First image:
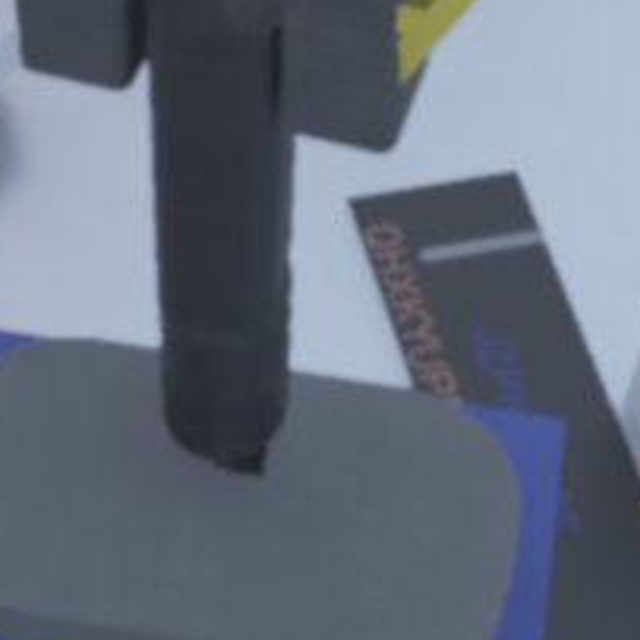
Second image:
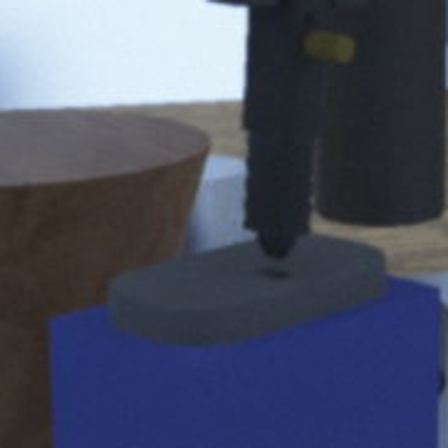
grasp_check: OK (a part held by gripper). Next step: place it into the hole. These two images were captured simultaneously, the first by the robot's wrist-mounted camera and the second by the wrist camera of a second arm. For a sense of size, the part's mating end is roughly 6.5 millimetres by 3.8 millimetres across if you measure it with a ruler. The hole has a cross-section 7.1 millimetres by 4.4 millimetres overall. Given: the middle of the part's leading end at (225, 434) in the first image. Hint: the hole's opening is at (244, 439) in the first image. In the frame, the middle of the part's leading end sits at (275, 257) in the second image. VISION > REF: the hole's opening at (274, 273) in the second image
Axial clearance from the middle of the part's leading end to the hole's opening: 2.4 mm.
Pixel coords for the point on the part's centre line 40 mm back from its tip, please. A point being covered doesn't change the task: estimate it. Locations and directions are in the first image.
(225, 111)

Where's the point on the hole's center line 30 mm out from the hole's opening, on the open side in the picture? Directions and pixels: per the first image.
(263, 224)

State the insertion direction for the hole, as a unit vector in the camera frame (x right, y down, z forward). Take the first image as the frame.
[-0.04, 0.51, 0.86]

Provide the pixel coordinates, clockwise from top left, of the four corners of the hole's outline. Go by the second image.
(251, 272), (269, 267), (297, 275), (279, 280)

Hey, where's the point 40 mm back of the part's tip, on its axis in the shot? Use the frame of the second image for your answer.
(286, 32)

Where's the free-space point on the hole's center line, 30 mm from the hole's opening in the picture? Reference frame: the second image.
(273, 105)

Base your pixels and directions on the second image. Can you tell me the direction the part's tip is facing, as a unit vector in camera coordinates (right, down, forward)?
[-0.07, 0.99, 0.15]

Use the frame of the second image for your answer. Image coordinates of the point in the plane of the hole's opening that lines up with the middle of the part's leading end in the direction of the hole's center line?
(275, 270)

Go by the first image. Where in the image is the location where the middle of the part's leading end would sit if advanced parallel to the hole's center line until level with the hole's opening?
(224, 449)

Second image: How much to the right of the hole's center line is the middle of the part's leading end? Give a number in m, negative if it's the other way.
0.000

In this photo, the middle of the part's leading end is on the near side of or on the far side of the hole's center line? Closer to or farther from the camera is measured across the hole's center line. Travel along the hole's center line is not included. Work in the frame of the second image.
Far side

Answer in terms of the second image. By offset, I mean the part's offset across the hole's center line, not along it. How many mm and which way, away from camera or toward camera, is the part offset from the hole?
2 mm away from the camera.

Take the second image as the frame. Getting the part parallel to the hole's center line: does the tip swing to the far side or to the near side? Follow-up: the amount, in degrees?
Far side, 1°

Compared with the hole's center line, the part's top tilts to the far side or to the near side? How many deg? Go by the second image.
Far side, 1°

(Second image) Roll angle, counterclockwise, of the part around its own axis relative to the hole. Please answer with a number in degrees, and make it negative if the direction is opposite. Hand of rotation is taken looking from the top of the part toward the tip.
0

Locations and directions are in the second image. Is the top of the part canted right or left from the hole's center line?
Right
